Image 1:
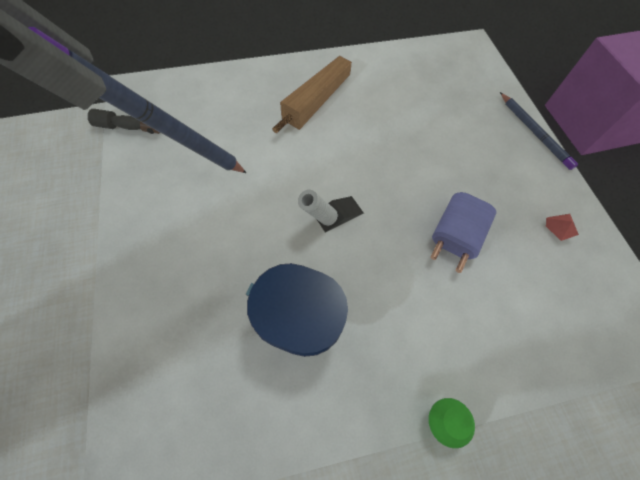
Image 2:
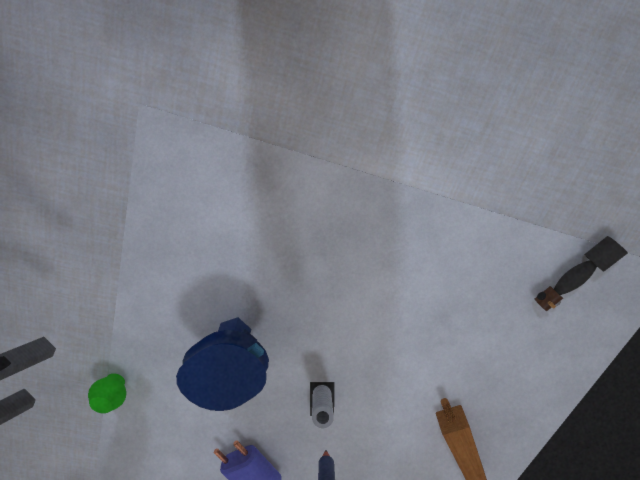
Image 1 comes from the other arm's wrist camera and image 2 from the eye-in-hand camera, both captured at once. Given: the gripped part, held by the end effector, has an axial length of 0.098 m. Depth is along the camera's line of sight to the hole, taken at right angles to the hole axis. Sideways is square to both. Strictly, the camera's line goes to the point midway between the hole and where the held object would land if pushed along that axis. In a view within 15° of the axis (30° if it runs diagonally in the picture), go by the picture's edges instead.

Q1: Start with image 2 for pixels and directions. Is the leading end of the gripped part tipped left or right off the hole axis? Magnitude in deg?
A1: 0 deg
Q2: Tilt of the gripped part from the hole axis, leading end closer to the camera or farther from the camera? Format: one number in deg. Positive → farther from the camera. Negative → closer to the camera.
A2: 2
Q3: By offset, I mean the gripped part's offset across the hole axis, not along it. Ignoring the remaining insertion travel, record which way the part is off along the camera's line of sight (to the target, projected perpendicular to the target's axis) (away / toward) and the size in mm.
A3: Toward, 9.0 mm
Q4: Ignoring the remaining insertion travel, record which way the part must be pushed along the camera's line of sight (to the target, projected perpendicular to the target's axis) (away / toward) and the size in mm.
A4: Away, 9.0 mm
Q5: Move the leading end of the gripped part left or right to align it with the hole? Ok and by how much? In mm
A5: Left, 1.1 mm
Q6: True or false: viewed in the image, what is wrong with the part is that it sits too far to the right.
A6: True
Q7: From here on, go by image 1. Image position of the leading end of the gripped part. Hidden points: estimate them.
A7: (245, 172)
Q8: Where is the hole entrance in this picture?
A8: (307, 199)
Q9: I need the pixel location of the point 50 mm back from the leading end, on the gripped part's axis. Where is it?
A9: (169, 126)
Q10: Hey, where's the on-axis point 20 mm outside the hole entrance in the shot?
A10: (294, 189)
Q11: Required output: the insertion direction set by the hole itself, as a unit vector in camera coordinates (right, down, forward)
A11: [0.36, 0.20, 0.91]
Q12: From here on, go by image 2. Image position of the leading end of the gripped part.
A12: (325, 450)
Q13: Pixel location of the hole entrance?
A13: (322, 417)
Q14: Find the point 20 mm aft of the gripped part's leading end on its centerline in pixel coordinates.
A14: (326, 470)
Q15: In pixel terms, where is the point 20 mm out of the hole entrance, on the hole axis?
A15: (323, 431)
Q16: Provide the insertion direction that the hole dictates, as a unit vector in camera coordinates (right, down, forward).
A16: [-0.01, 0.00, 1.00]
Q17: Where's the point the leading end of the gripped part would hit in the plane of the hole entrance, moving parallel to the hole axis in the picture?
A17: (324, 403)
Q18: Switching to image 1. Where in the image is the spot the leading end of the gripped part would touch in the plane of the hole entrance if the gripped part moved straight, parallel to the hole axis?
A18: (296, 207)
